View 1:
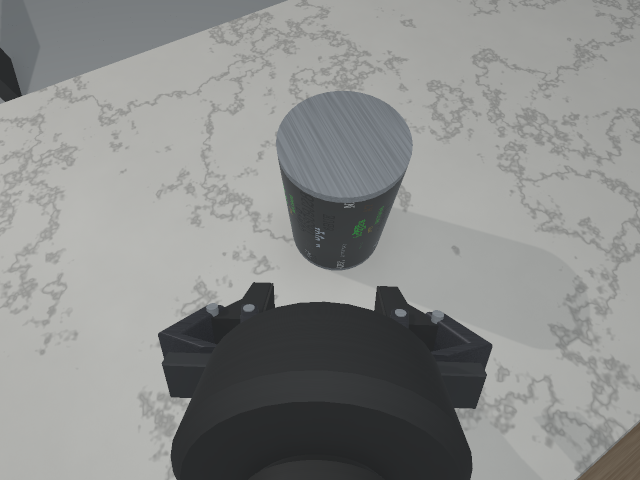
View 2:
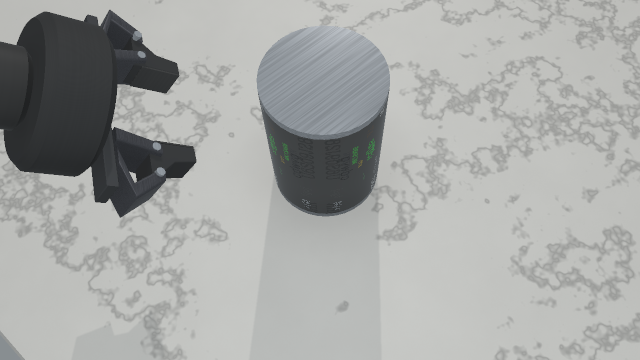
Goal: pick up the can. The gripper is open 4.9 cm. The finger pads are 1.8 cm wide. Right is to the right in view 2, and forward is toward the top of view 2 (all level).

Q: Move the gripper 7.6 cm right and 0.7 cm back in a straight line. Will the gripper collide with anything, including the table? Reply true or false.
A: true
